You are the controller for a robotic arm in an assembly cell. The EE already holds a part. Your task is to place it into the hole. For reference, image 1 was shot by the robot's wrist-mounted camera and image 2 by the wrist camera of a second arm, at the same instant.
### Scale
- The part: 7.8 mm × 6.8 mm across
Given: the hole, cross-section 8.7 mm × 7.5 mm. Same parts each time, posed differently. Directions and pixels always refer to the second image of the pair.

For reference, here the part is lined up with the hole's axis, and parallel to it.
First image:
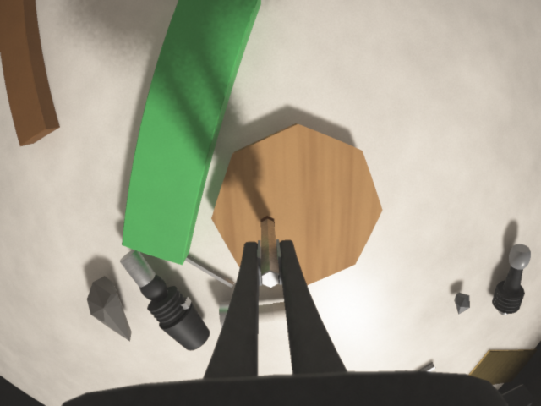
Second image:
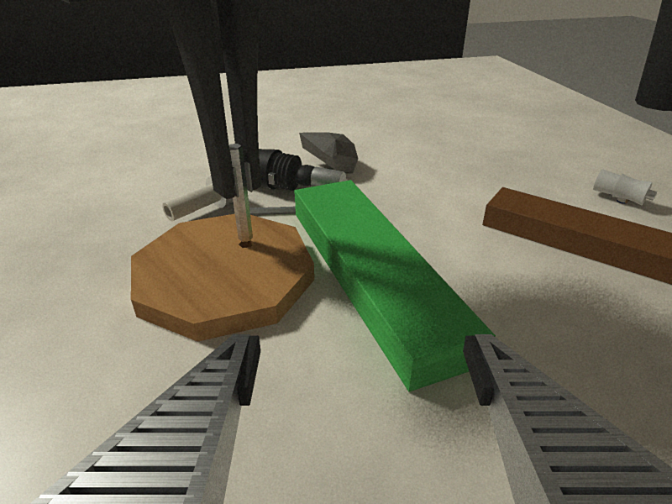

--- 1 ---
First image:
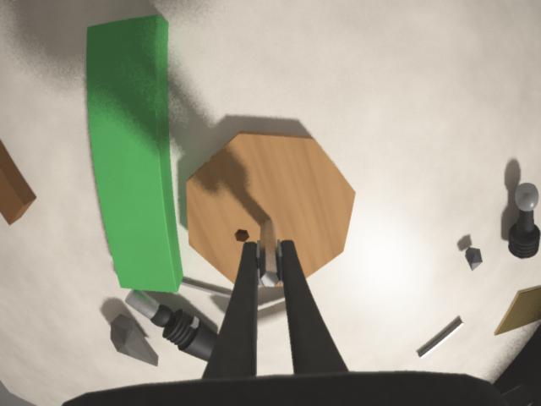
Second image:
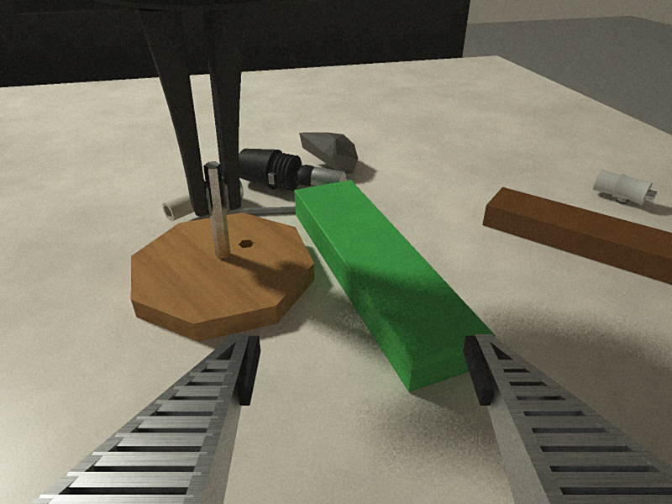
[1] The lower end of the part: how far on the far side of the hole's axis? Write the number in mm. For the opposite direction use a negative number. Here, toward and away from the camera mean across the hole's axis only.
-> -8.6
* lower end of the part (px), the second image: (223, 254)

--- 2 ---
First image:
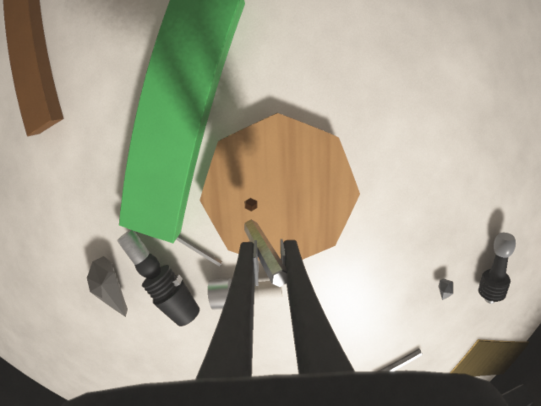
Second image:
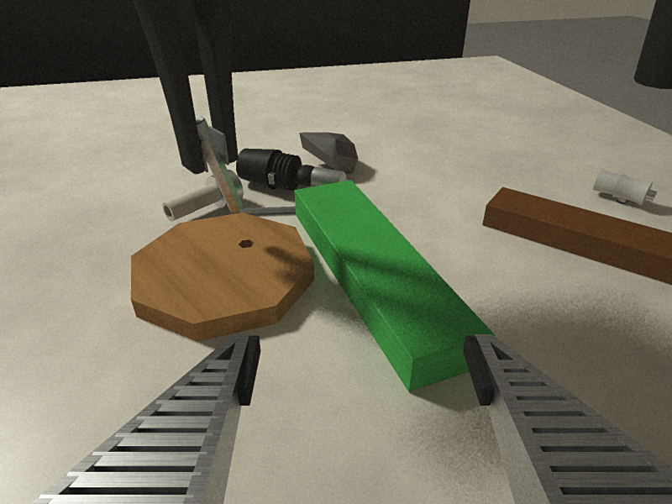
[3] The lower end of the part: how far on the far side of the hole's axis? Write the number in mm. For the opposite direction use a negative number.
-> 4.0
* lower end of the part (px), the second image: (236, 208)
